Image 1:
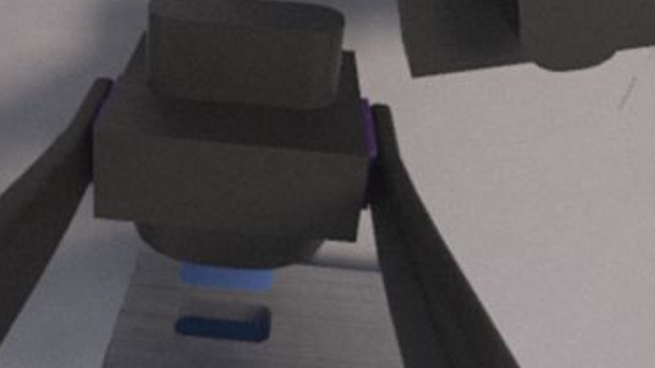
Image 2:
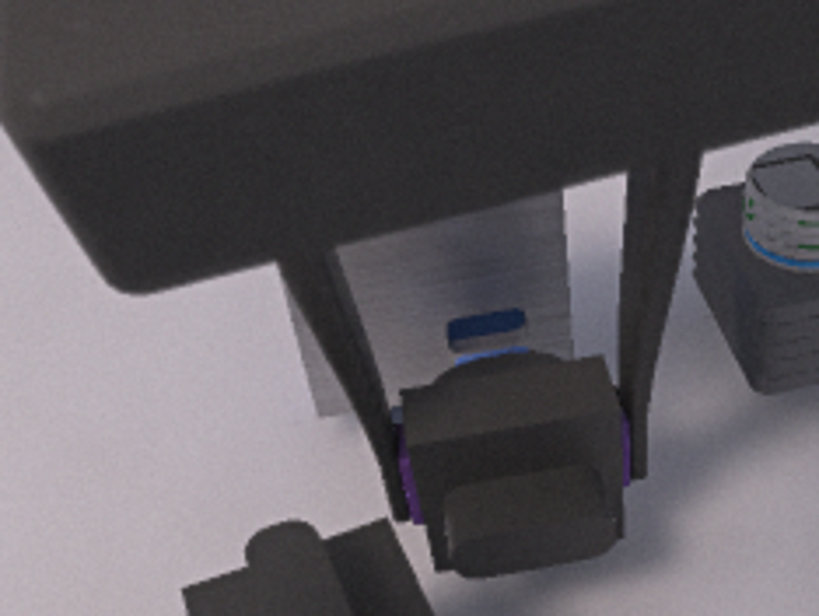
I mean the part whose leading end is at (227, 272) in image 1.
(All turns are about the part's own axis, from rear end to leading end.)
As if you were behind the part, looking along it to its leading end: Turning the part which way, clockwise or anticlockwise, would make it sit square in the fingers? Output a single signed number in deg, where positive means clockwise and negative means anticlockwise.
0.0
